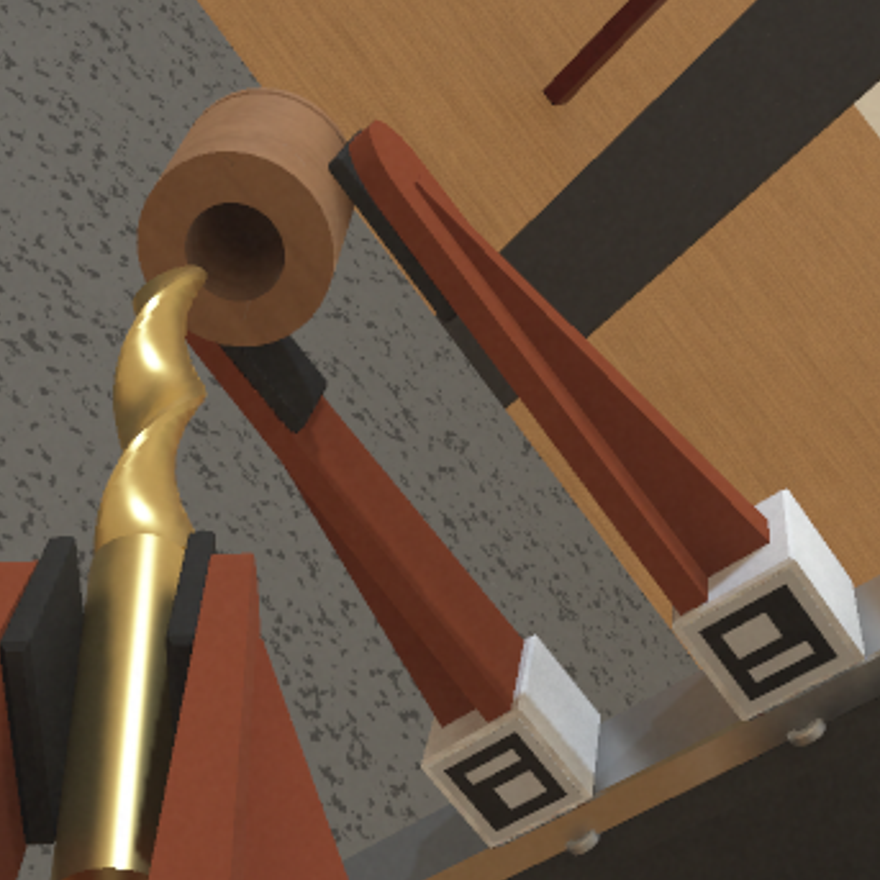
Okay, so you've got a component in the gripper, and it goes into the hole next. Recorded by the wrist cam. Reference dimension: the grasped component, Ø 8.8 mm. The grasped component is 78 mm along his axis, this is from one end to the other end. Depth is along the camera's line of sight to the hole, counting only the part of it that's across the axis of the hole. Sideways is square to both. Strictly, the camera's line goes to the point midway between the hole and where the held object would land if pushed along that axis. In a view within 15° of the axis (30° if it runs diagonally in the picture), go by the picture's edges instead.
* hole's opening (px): [234, 252]
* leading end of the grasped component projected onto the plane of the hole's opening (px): [198, 234]
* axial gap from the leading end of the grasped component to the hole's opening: 15.3 mm
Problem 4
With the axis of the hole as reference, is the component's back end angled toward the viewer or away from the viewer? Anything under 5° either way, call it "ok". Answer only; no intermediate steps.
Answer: ok
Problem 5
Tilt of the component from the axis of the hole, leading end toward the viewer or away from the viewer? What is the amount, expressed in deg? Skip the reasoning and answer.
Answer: toward, 3°
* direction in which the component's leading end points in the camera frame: [-0.02, -0.72, 0.69]
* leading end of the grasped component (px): [169, 290]
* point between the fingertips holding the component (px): [140, 622]
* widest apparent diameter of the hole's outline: 104 px
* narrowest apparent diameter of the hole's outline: 94 px
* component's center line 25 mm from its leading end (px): [155, 437]
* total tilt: 12°
